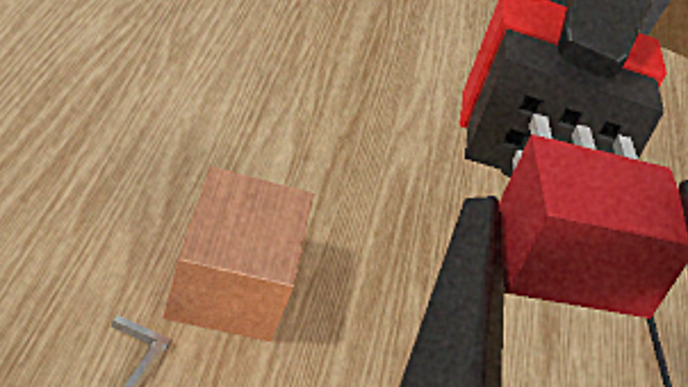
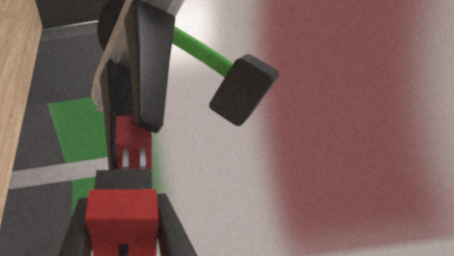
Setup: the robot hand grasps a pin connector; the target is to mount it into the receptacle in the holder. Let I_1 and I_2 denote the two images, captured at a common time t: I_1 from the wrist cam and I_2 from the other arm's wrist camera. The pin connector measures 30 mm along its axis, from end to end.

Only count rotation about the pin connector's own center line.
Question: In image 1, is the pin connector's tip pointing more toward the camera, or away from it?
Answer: away
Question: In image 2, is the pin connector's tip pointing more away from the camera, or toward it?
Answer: toward
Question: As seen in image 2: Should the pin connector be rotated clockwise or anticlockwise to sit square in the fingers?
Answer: clockwise
